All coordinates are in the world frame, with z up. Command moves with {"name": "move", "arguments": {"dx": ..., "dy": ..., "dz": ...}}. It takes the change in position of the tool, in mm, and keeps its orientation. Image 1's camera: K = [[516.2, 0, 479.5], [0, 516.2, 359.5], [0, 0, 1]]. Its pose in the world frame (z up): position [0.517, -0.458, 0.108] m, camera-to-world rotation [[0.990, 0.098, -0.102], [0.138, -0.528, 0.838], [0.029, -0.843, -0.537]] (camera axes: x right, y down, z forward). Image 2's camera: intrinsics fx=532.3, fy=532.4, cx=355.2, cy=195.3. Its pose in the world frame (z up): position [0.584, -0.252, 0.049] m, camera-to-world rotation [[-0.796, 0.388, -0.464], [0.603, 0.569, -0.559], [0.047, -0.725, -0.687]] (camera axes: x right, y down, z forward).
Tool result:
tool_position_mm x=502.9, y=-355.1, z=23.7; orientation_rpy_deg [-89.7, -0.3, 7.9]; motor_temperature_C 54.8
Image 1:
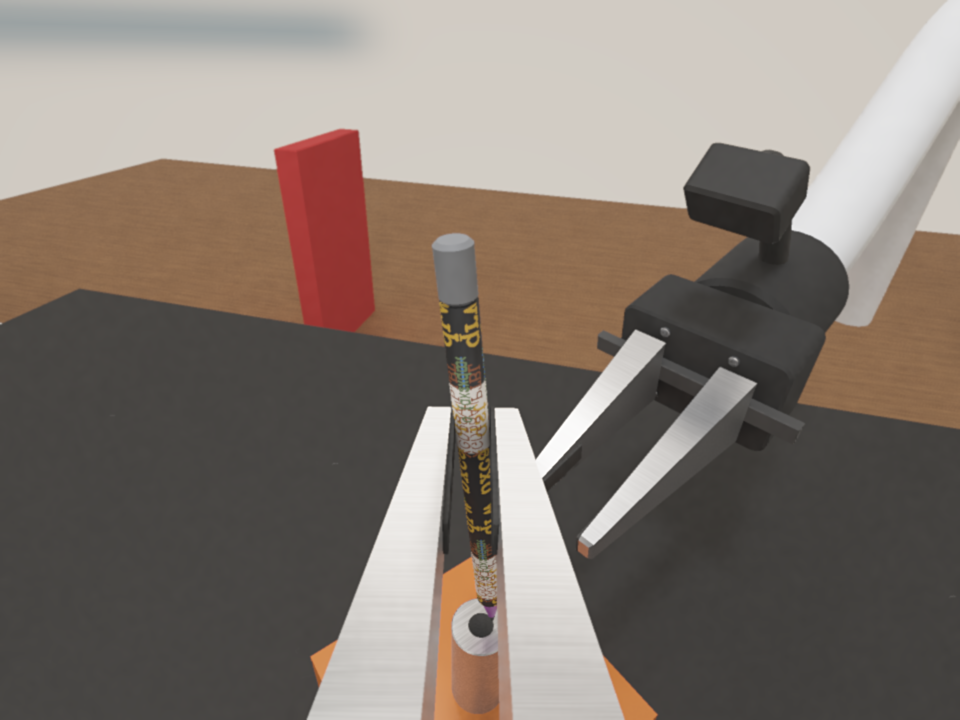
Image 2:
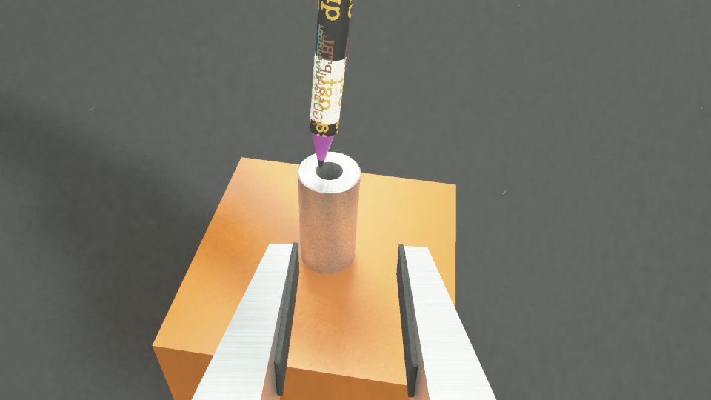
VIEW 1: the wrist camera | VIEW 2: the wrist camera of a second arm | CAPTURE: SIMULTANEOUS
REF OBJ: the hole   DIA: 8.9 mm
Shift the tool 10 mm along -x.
{"name": "move", "arguments": {"dx": -10.0, "dy": 0.0, "dz": 0.0}}
